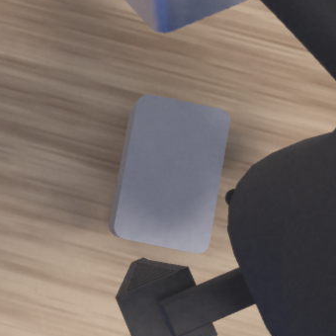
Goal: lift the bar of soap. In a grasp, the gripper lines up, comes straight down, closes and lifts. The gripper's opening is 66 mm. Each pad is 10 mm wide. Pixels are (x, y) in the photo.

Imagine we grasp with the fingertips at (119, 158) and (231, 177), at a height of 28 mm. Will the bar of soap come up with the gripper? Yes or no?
No
